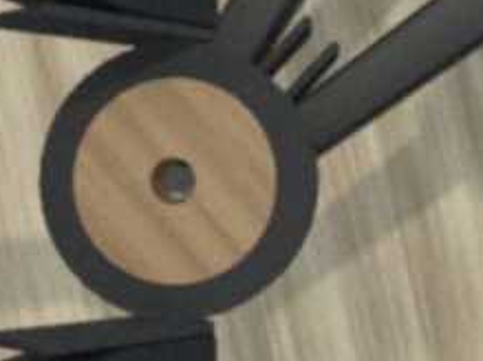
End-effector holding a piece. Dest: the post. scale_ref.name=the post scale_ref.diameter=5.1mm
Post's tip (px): (173, 182)
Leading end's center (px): (186, 181)
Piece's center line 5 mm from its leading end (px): (179, 181)
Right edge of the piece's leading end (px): (319, 181)
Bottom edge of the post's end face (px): (173, 199)
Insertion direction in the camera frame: [0.13, 0.01, 0.99]

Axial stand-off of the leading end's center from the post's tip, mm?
Hard to tell from nearly end-on: roughly 0 to 14 mm. A look from the side would settle it.
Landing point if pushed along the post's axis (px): (188, 181)

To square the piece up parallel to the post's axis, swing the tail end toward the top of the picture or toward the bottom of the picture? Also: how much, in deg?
0°

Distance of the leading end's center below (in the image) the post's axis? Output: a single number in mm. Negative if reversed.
-0.1

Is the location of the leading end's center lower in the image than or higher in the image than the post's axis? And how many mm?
Higher, 0.1 mm
